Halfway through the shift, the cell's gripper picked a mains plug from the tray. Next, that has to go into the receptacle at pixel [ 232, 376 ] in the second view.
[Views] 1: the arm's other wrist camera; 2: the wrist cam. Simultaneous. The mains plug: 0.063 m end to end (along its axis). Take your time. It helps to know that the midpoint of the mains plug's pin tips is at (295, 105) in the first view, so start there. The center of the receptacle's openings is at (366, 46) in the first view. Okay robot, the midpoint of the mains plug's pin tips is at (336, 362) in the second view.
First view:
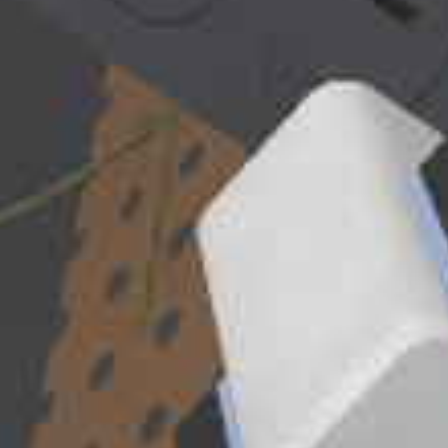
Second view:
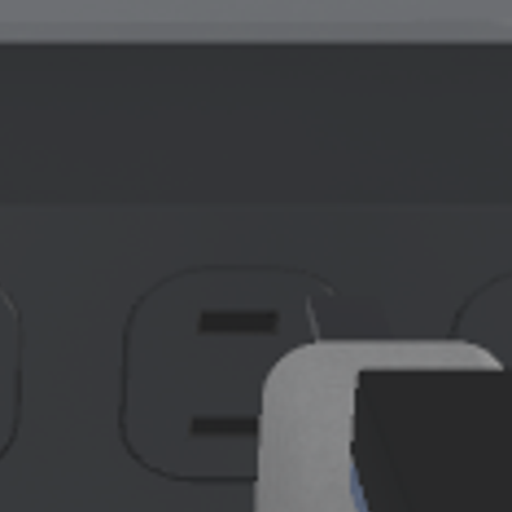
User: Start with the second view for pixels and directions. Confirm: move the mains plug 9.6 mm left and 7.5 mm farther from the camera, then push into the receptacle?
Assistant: Not yet. Tilt the mains plug's rear end 2 deg left and 8 deg farther from the camera, pivoting on its tip. Then make that move, and guide it straight in.

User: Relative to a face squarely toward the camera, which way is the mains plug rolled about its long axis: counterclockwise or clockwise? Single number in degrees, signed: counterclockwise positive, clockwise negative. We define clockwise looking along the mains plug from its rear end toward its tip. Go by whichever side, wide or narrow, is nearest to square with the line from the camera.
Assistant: -19

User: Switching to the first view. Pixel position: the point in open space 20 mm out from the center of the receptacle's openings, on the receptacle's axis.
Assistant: (417, 111)

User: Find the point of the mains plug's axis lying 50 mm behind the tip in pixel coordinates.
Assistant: (382, 371)

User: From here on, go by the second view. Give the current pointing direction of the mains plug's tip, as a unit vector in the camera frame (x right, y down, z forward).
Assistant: [0.00, -0.36, 0.93]

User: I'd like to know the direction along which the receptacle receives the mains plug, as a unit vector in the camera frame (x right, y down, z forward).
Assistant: [0.00, -0.50, 0.87]

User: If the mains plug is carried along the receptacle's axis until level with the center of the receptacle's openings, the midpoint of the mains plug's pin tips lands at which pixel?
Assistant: (319, 296)

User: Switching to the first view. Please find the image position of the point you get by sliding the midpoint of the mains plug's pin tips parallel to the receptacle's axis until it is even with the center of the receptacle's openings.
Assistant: (276, 75)

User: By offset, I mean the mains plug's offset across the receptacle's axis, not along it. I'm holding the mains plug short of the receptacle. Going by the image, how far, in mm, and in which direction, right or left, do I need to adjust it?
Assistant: 11.6 mm, right
